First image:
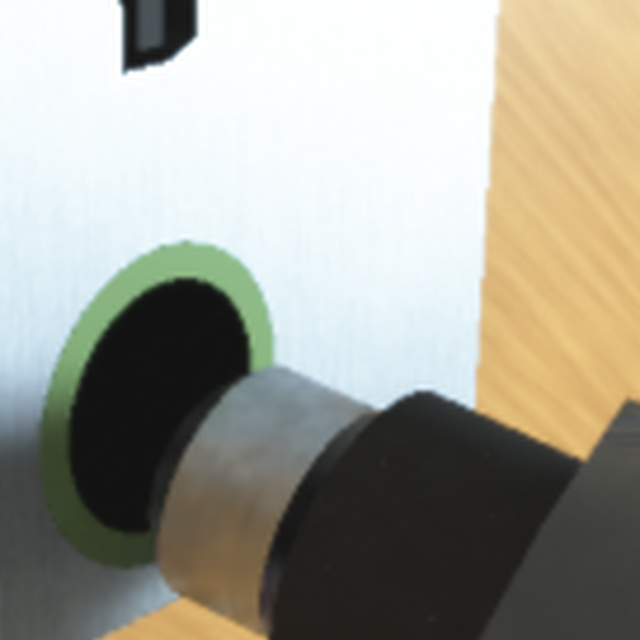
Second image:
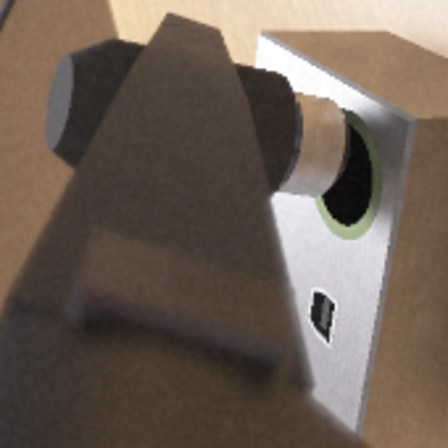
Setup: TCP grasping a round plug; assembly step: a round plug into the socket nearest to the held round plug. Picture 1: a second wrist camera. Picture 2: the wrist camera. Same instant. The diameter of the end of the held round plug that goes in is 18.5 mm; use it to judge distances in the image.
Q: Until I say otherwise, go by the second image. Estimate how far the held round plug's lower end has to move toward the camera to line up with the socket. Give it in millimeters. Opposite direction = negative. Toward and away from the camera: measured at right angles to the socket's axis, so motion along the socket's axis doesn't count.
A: -0.5
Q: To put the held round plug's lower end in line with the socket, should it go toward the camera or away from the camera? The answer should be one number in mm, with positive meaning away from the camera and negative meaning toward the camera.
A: +0.5
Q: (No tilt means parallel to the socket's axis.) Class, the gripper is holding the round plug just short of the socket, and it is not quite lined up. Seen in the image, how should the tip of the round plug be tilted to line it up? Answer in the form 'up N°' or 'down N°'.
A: up 11.8°
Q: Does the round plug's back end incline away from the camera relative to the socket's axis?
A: Yes
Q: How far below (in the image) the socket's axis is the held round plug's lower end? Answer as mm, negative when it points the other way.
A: -4.7
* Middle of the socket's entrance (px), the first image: (163, 406)
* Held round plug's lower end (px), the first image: (203, 466)
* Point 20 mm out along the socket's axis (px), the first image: (386, 486)
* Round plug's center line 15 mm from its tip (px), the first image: (378, 550)
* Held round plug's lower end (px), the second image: (332, 149)
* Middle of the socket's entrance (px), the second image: (343, 174)
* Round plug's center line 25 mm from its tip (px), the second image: (208, 128)
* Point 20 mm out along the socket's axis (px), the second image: (248, 181)
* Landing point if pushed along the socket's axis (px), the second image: (343, 149)
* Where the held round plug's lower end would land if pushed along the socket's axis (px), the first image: (177, 457)
